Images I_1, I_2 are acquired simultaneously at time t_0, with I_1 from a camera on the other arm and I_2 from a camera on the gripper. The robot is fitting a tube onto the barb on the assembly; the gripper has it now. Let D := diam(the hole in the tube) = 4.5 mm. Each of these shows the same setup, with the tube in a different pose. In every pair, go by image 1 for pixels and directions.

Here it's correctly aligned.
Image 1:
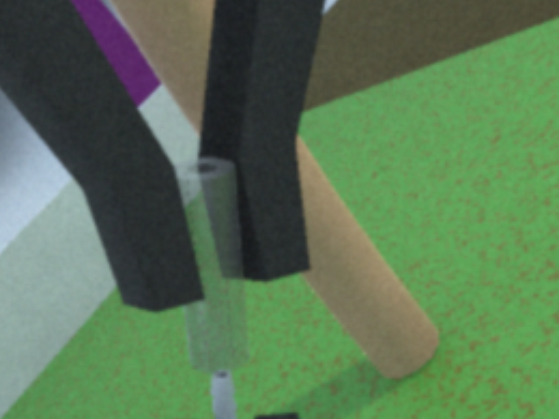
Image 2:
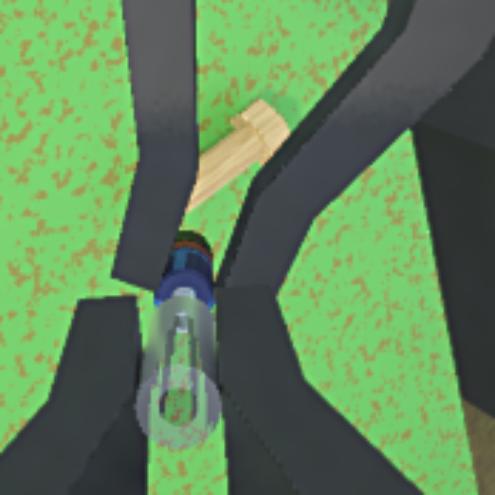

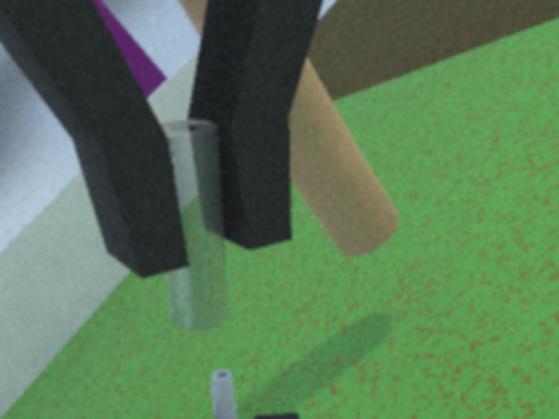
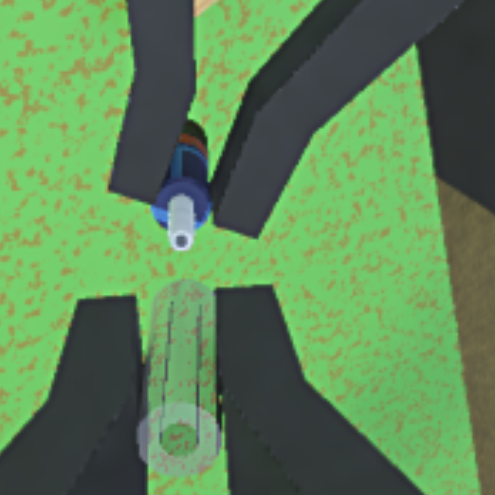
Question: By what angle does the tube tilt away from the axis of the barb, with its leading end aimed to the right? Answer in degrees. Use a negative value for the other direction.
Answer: -1
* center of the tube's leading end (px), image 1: (200, 317)
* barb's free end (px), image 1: (221, 375)
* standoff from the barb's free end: 7.4 mm
